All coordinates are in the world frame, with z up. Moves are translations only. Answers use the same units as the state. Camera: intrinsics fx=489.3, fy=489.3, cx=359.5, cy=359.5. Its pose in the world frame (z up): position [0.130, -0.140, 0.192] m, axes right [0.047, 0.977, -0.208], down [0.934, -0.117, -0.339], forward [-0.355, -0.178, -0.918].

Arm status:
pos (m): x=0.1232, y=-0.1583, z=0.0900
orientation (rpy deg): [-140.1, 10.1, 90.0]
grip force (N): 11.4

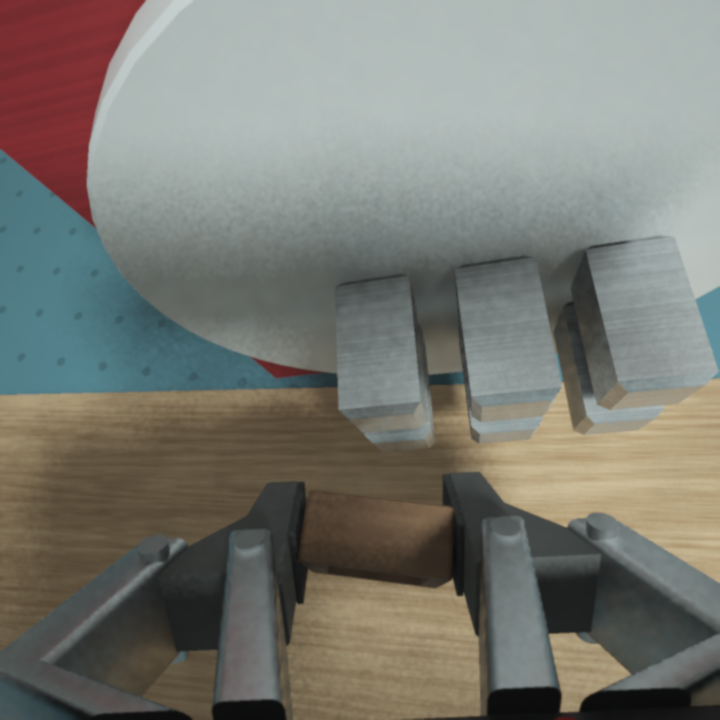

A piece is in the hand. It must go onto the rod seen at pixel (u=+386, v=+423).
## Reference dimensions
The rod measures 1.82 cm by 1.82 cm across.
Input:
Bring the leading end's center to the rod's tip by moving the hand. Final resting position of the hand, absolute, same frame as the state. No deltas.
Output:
x=0.1029, y=-0.1573, z=0.0794
